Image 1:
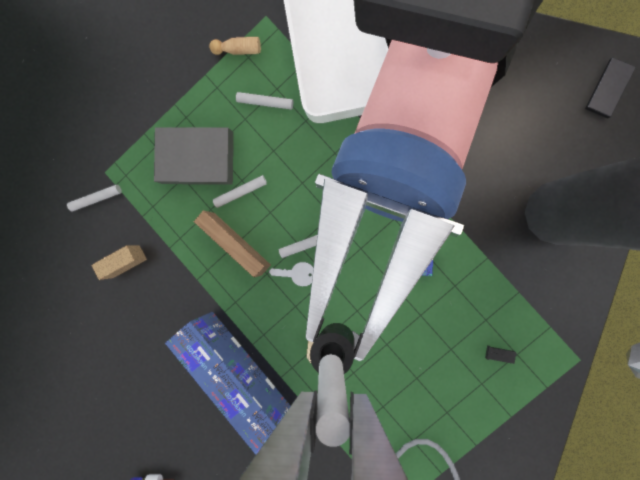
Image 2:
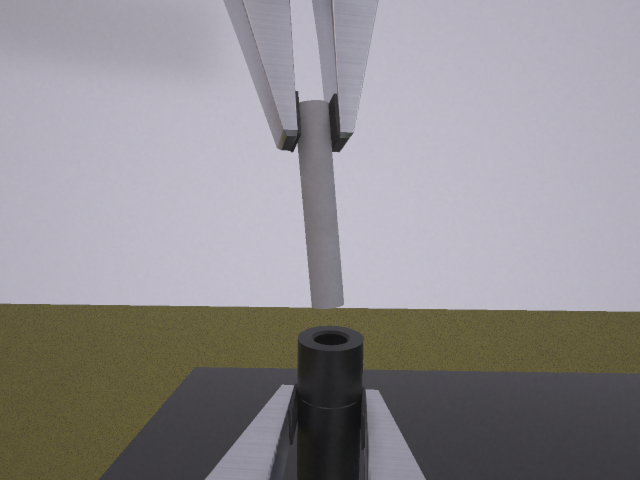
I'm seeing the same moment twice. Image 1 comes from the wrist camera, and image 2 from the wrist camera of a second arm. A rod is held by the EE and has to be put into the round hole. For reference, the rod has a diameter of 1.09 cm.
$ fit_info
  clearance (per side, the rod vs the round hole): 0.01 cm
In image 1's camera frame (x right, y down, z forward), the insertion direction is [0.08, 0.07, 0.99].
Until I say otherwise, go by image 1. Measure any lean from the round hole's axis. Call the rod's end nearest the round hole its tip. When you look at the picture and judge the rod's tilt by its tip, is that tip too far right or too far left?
The tip is too far left.

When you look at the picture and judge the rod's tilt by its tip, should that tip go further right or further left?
The tip should go further right.

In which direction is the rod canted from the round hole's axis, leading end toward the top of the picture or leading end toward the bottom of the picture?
up

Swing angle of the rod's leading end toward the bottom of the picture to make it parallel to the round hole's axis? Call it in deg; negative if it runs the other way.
6.0

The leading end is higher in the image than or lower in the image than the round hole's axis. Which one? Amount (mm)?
3 mm lower
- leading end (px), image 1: (330, 366)
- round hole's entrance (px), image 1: (331, 355)
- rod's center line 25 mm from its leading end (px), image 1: (331, 385)
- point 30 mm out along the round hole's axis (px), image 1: (327, 367)
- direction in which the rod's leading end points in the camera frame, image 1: [0.01, -0.03, 1.00]
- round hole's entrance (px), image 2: (330, 337)
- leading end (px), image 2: (327, 304)
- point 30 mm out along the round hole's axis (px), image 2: (332, 247)
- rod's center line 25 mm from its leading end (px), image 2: (321, 229)
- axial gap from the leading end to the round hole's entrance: 10 mm
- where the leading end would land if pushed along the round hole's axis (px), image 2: (327, 333)
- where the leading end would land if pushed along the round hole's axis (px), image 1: (332, 362)
